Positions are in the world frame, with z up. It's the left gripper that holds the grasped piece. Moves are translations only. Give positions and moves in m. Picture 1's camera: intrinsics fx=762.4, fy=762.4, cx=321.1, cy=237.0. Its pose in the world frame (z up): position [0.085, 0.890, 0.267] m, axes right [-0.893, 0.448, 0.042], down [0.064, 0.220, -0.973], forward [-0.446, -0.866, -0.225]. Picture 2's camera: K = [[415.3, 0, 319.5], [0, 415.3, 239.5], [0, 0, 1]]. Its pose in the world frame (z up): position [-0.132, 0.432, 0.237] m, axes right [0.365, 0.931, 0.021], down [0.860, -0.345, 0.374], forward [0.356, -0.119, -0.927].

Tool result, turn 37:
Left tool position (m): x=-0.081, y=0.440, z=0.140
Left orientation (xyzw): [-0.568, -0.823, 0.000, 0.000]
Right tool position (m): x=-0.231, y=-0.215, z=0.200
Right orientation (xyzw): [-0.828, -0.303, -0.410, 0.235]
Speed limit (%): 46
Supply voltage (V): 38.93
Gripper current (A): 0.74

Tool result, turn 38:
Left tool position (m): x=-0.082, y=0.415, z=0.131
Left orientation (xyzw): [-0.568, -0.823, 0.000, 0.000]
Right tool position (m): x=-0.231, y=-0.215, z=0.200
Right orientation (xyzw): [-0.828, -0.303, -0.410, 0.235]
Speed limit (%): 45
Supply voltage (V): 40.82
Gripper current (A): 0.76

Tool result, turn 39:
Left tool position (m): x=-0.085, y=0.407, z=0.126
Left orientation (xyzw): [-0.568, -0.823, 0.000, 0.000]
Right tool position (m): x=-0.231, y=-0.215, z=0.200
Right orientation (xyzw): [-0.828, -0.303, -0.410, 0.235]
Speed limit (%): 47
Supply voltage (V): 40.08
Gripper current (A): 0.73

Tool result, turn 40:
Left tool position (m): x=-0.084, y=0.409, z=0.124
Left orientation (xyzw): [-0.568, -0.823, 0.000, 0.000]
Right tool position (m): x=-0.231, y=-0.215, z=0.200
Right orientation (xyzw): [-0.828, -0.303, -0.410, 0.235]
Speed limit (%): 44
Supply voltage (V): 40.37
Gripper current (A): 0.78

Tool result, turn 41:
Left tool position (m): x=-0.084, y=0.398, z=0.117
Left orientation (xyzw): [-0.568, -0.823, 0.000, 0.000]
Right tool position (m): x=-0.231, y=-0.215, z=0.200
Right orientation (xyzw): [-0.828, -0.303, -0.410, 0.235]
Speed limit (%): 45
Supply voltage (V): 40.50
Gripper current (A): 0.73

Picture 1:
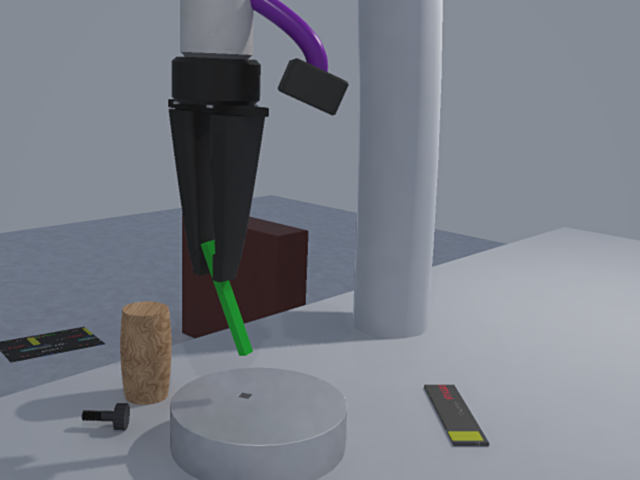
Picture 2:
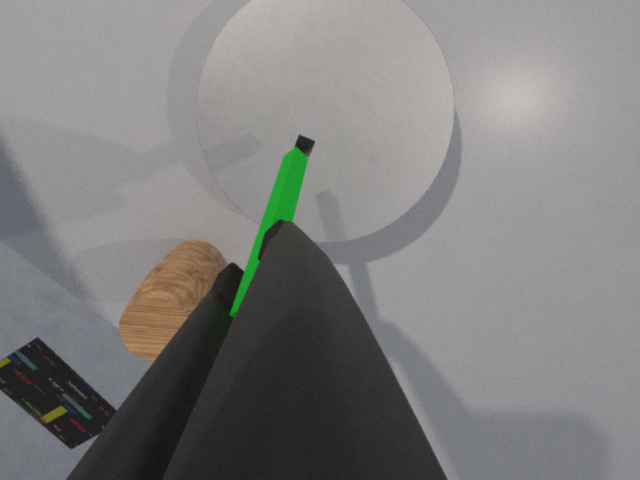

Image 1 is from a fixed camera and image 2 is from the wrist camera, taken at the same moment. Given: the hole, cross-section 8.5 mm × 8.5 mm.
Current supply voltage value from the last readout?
40.50 V
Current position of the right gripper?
x=-0.231, y=-0.215, z=0.200
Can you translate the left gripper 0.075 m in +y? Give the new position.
x=-0.084, y=0.473, z=0.117
